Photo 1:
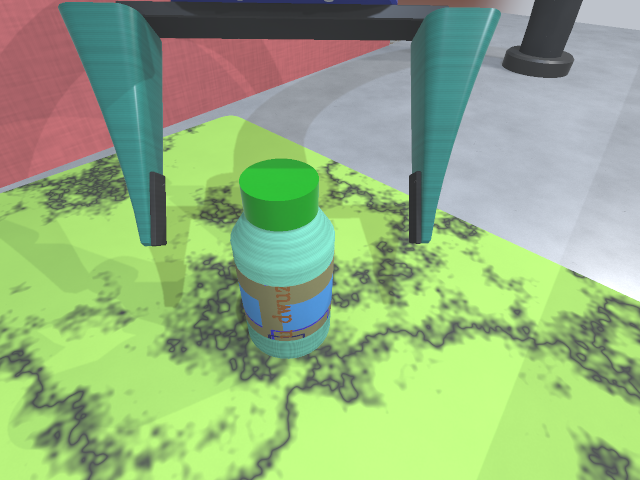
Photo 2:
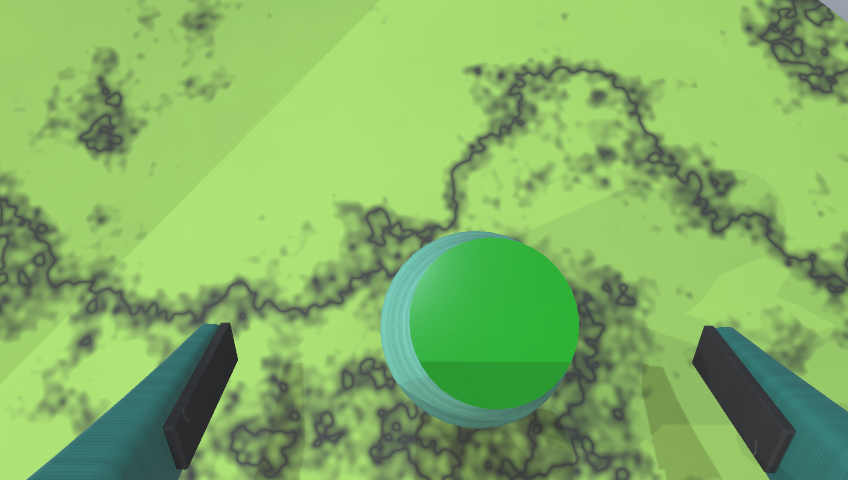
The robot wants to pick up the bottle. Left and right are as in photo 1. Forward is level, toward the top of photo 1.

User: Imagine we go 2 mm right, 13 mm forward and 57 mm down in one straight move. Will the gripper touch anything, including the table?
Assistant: Yes.
